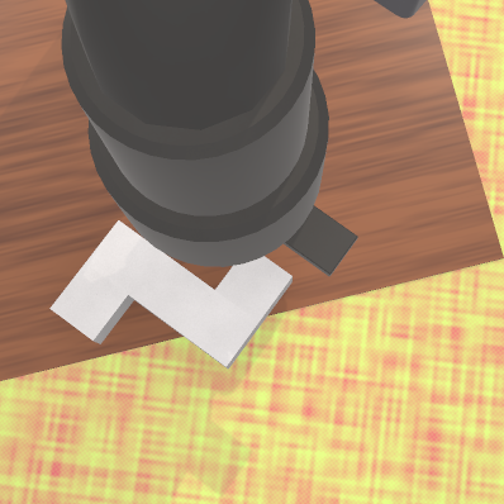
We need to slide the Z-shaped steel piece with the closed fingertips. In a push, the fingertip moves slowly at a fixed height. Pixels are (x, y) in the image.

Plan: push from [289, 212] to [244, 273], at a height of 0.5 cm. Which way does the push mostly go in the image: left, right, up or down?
down

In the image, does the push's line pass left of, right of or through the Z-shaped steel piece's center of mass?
Right of it

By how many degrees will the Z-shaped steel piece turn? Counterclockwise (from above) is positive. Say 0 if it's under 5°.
-8
